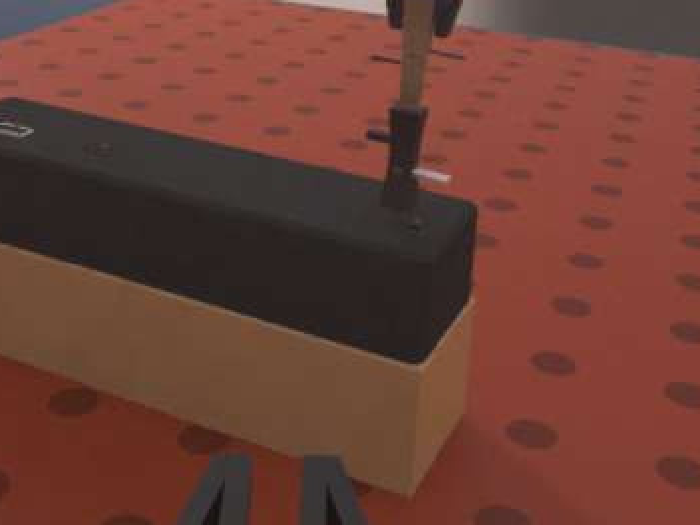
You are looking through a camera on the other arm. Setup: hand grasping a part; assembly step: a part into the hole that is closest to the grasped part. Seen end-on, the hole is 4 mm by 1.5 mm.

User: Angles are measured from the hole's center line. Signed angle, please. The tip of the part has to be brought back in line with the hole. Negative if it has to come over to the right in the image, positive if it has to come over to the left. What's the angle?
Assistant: -2°
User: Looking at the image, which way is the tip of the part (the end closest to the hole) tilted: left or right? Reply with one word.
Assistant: left
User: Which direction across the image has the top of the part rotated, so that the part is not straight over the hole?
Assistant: Right
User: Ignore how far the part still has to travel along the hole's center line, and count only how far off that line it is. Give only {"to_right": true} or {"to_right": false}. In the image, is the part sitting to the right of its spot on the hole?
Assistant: {"to_right": false}
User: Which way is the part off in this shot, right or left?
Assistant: It's off to the left.
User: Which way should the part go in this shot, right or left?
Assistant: It should go right.
